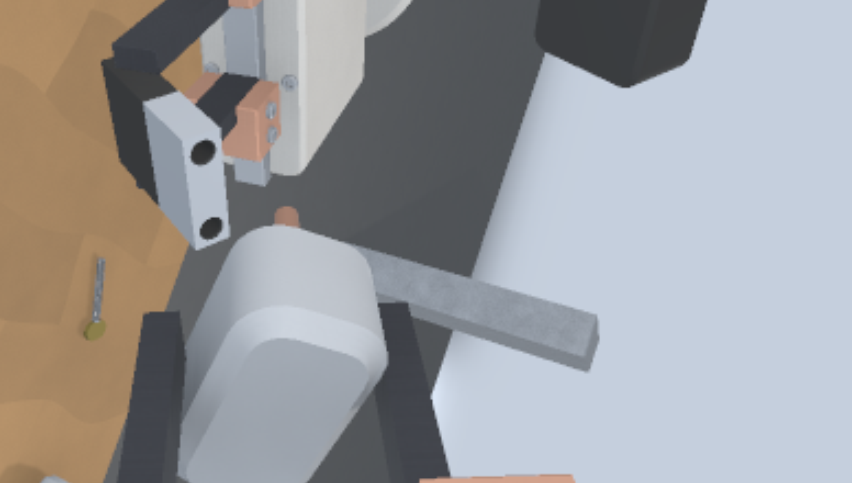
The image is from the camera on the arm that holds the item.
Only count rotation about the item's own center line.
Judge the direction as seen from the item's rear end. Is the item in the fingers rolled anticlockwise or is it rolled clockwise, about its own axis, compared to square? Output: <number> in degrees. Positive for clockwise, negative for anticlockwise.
24
